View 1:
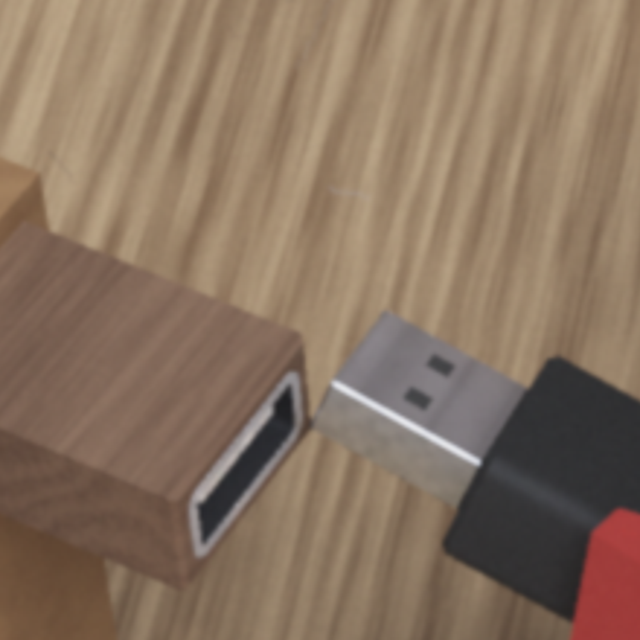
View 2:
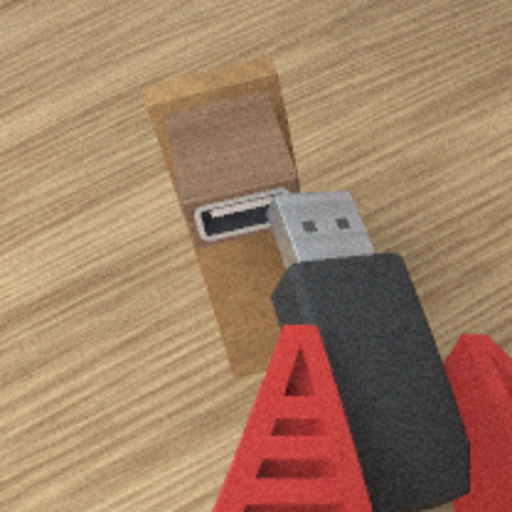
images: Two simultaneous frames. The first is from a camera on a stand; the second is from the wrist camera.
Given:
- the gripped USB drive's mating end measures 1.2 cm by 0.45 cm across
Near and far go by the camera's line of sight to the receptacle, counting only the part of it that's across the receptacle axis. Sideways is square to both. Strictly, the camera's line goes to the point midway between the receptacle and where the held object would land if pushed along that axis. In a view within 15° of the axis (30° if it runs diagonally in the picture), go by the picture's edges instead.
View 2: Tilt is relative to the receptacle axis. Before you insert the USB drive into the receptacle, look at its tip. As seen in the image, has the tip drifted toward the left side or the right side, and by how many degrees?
The left side, 4 degrees
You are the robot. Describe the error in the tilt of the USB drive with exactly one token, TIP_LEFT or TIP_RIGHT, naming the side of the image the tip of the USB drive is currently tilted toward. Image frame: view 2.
TIP_LEFT
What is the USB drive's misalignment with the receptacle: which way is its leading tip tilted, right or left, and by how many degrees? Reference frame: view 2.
Left, 4 degrees
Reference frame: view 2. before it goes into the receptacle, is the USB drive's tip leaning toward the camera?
yes
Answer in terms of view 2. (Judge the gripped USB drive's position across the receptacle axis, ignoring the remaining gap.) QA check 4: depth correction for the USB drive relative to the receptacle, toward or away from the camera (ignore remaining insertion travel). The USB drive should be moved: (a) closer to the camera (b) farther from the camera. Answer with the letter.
b
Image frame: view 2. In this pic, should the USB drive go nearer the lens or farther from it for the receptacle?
Farther
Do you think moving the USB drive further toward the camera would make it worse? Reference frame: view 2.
Yes
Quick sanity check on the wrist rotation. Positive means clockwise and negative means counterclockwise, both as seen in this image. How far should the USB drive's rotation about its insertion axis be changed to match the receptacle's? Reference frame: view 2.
-22°
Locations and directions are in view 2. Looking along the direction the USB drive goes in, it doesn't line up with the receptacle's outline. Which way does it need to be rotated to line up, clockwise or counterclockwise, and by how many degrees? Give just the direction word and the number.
counterclockwise 22
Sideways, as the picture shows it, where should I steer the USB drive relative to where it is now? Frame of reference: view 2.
Further left
